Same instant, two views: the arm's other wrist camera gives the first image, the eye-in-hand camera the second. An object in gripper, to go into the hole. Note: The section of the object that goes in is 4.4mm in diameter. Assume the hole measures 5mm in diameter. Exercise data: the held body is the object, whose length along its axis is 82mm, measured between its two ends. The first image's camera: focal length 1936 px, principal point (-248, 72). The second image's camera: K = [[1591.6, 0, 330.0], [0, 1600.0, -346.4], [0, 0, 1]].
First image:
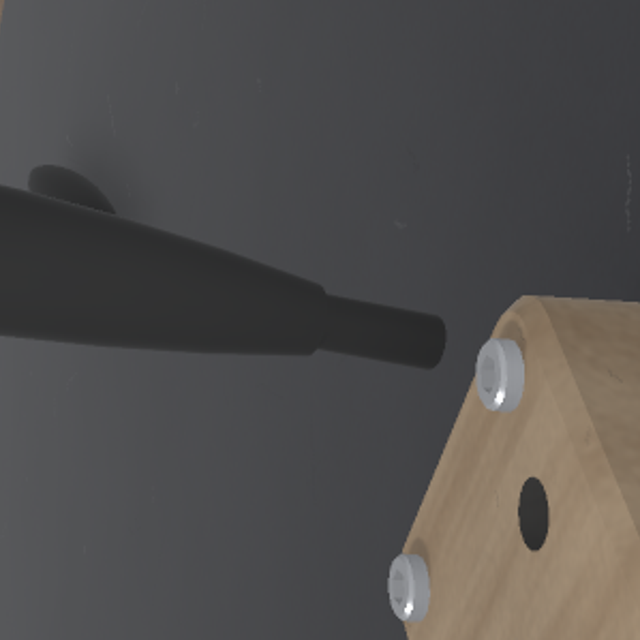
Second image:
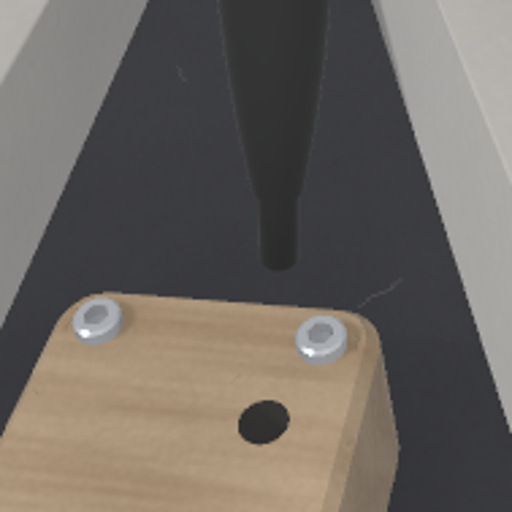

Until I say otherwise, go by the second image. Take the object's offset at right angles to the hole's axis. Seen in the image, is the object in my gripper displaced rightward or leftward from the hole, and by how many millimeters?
Rightward, 5.0 mm

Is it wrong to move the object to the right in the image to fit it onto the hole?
Yes

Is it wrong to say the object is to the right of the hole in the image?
No

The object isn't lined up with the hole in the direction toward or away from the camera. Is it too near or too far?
Too far

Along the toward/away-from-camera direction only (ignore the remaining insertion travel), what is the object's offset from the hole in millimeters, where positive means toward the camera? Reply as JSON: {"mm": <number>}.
{"mm": -19.3}

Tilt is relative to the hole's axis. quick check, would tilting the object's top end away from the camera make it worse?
no

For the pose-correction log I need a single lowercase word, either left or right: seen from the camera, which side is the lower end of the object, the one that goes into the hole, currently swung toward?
left

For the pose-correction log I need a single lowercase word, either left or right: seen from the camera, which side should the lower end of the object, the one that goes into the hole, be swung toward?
right

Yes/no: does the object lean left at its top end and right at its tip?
no
